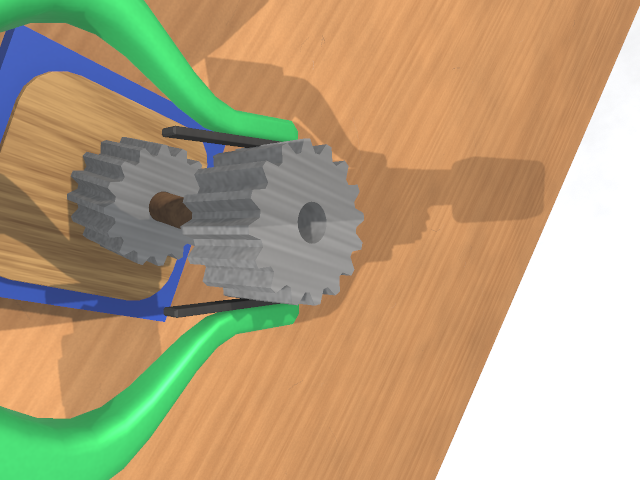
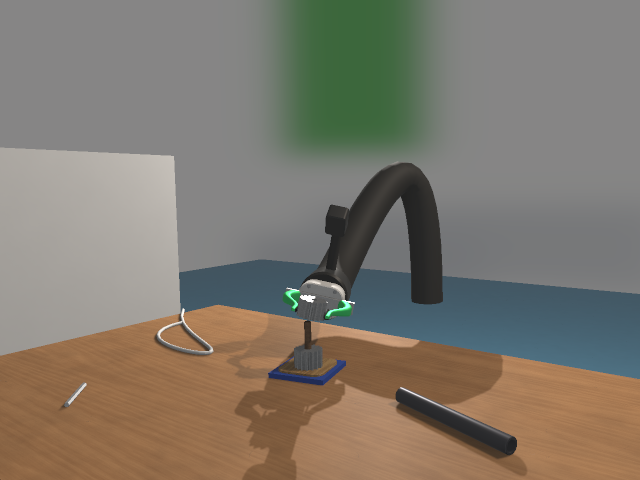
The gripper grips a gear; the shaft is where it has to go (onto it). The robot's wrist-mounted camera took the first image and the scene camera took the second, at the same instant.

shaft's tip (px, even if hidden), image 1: [237, 231]
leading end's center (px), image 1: [243, 223]
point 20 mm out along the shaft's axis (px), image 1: [297, 250]
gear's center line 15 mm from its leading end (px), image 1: [291, 223]
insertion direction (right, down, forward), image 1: [-0.73, -0.22, 0.65]
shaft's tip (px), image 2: [307, 321]
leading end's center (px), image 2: [310, 316]
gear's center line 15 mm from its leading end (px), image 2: [312, 304]
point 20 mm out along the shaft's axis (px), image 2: [307, 304]
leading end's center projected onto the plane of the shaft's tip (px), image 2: [310, 320]
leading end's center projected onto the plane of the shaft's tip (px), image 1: [230, 219]

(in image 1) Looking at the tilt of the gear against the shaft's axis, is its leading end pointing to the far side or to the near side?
far side

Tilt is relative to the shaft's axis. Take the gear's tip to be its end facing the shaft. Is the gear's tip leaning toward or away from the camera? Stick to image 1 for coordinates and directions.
It's leaning away from the camera.

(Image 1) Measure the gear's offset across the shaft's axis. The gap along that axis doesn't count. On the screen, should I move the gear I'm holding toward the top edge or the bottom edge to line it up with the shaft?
bottom

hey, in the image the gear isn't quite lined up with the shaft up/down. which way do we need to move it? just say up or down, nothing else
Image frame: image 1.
down

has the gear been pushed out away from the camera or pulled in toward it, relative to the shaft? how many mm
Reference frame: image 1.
pulled in toward the camera, 3.2 mm
